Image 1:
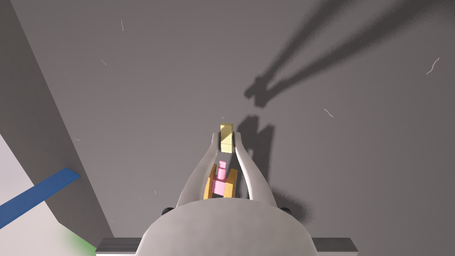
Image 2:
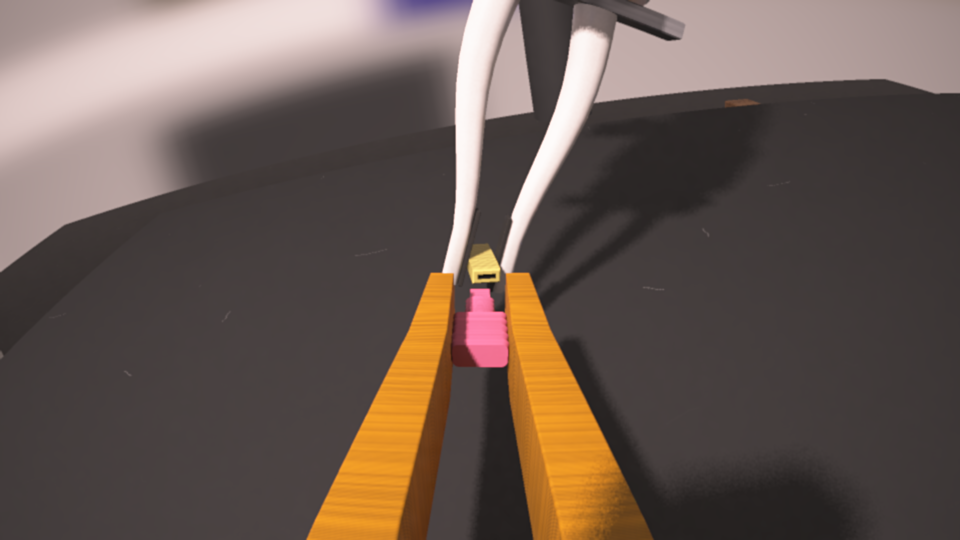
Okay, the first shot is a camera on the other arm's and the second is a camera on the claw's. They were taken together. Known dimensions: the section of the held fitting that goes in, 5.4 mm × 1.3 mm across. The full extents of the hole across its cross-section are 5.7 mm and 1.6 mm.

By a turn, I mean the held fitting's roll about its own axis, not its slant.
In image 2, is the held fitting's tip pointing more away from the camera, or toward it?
Away
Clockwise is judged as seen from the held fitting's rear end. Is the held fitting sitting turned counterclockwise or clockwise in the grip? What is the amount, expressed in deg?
0°
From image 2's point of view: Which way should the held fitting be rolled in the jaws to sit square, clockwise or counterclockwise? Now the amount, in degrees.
0°
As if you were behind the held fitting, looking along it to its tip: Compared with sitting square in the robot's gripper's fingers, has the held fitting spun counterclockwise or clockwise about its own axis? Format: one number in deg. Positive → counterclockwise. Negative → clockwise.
0
